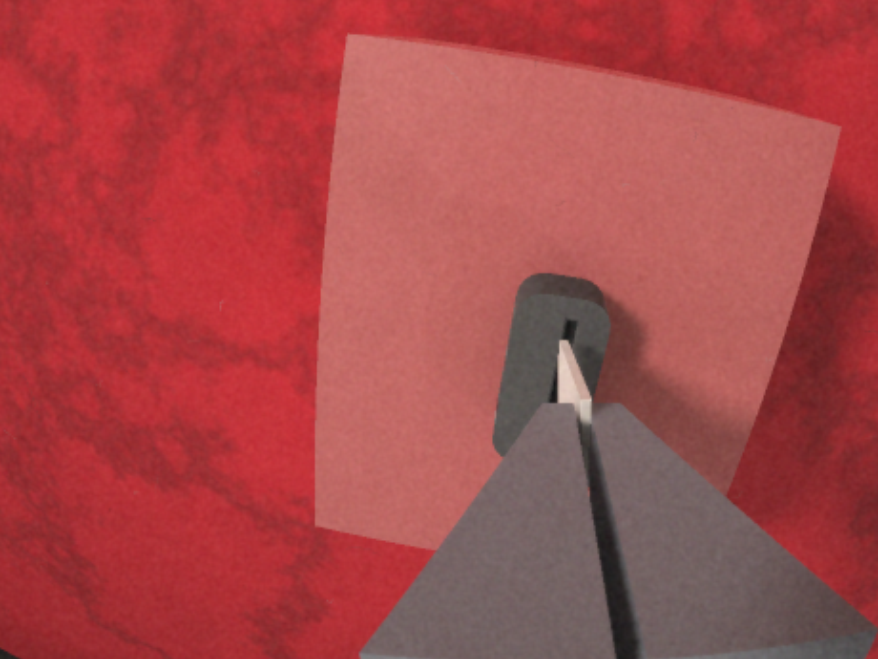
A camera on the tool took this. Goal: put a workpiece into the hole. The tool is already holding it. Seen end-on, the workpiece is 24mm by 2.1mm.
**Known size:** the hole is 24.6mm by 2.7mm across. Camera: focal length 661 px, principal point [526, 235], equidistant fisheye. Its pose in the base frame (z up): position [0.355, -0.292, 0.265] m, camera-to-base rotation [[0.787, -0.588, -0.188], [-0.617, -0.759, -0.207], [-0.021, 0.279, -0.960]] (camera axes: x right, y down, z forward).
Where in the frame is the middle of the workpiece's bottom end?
[562, 385]
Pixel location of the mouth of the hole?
[563, 365]
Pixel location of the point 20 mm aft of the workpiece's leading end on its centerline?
[575, 425]
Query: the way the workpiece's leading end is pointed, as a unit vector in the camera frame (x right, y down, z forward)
[-0.09, -0.21, 0.97]
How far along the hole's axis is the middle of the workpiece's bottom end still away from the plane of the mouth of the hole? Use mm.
7 mm
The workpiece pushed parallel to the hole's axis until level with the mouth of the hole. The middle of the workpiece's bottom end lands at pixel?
[561, 371]
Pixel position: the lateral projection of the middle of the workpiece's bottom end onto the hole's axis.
[564, 379]
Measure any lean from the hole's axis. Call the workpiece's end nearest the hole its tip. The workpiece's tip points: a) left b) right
a
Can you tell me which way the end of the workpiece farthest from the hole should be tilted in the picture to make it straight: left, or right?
Left
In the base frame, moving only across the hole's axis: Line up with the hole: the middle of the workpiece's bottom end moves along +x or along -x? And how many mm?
1 mm +x
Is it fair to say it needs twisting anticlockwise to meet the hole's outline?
No
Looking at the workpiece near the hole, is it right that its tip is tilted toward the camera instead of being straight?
No
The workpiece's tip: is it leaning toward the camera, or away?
away
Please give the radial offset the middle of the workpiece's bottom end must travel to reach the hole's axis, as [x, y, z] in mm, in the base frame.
[1.3, 1.1, 0.0]
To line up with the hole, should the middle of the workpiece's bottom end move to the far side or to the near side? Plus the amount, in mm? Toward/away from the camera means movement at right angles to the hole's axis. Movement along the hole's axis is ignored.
2 mm to the near side
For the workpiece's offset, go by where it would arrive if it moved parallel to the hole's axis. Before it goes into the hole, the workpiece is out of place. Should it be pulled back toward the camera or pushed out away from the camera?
Pulled back
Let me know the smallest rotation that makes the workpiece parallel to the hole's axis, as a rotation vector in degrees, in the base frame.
[-1, -7, 0]
